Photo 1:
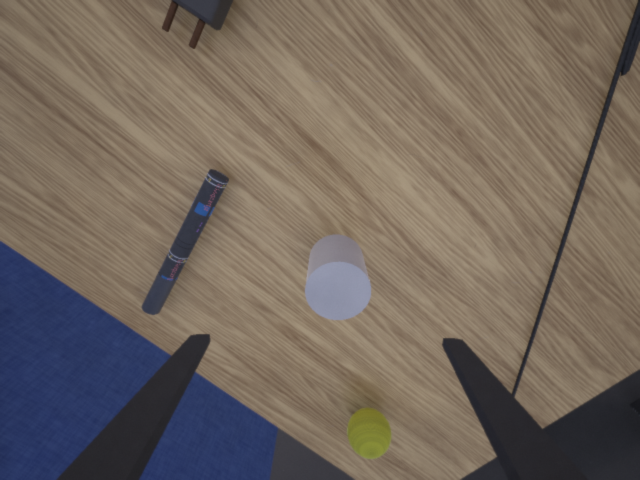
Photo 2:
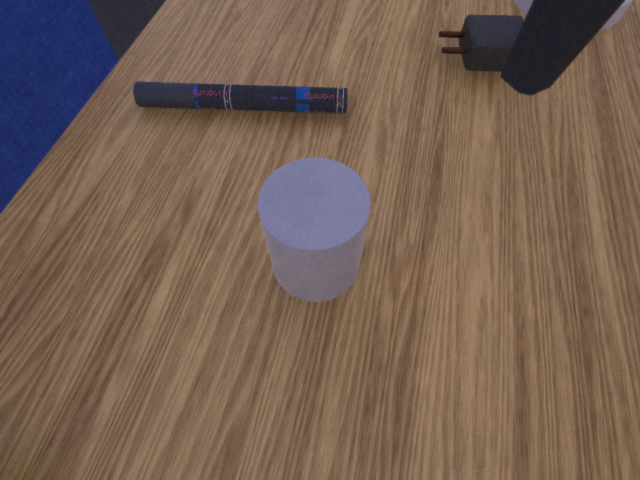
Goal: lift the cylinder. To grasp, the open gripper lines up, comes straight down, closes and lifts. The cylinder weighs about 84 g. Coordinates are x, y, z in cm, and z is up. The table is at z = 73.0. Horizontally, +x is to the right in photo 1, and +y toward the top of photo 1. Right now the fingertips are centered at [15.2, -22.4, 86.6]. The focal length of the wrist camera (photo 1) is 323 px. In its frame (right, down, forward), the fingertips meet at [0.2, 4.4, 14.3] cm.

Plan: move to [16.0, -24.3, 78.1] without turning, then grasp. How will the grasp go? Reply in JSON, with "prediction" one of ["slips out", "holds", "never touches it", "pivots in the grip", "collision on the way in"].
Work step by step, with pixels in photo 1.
Open fingertips: [264, 284] and [410, 286]
Their height above the table: 5.1 cm
Way in: clear.
The fingers overlap it by 0.5 cm from their tips.
Width at the pads: 4.5 cm
Once gripped, the pads press on it head-on.
Weight: about 84 g
Center of mass: [336, 274], 0.2 cm horizontally from the middle of where it's gripped
The pads can hold that.
Answer: {"prediction": "holds"}

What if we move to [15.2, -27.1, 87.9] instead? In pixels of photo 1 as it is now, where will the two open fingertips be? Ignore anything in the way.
[212, 440] and [438, 445]

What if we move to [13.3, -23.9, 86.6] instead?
[172, 364] and [395, 368]

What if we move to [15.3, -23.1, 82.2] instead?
[238, 300] and [417, 303]

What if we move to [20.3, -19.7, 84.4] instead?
[324, 262] and [542, 265]

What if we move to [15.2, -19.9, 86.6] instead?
[203, 287] and [450, 290]

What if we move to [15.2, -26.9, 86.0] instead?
[224, 404] and [427, 408]

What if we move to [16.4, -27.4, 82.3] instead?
[261, 361] and [427, 364]

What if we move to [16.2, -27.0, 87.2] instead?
[237, 425] and [455, 430]
